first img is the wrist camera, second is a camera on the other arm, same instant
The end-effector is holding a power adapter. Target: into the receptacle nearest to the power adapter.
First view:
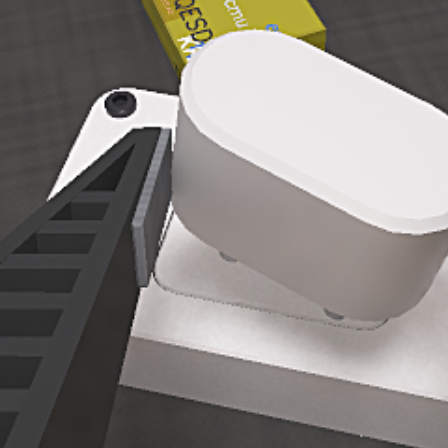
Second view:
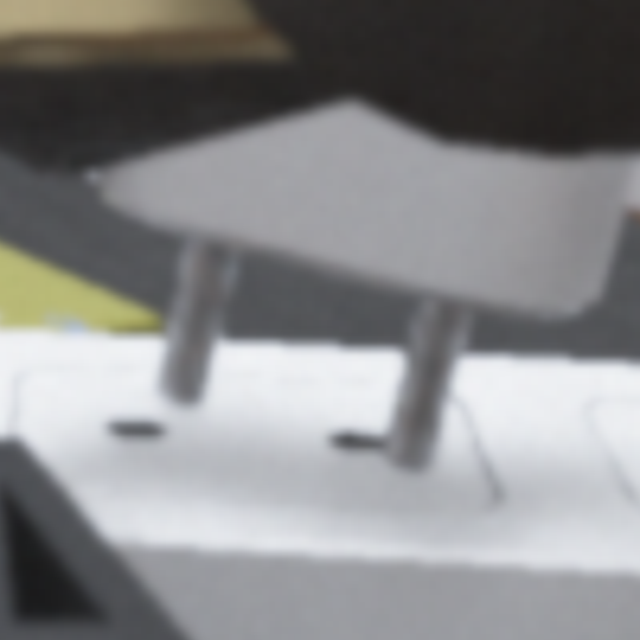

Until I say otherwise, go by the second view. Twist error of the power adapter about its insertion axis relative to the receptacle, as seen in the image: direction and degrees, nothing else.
clockwise 15°

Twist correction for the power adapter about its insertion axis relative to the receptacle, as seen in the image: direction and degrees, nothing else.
counterclockwise 15°

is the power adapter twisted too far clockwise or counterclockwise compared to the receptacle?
clockwise

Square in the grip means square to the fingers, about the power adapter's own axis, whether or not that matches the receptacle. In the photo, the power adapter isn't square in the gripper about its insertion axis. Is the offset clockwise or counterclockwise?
Clockwise

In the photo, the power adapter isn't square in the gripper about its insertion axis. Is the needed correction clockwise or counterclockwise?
Counterclockwise

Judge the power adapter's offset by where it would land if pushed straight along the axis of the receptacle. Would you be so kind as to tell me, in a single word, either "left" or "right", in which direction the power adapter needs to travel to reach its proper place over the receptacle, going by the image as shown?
left

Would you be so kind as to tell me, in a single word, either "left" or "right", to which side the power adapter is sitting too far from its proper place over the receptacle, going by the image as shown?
right

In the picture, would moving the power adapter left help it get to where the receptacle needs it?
Yes

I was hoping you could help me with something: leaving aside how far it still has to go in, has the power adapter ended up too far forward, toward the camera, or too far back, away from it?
forward

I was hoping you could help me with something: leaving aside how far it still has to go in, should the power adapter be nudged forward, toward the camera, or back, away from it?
back

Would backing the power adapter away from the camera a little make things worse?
No

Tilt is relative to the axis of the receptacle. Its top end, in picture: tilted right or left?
right
